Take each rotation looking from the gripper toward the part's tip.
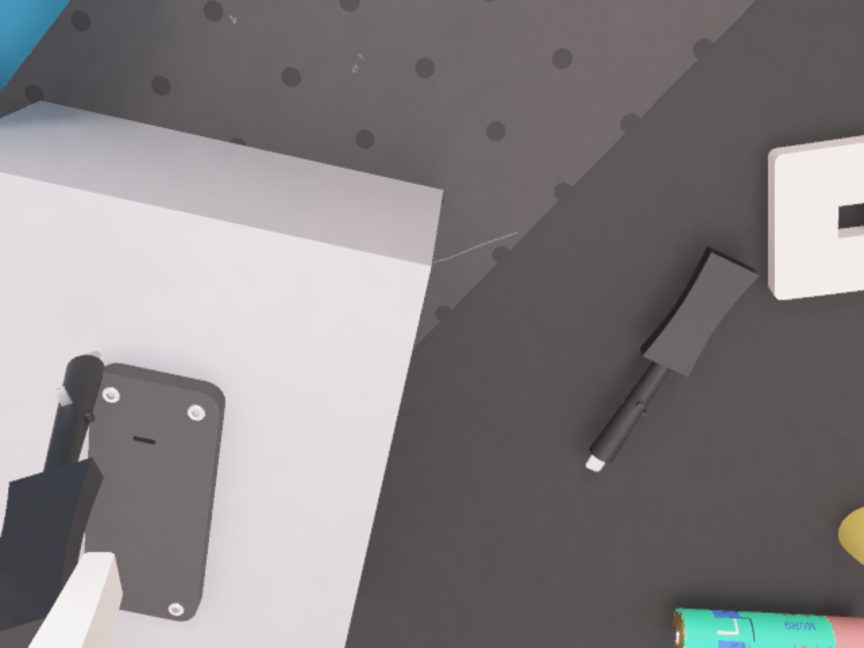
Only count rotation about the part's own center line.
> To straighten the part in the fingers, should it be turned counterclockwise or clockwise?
clockwise
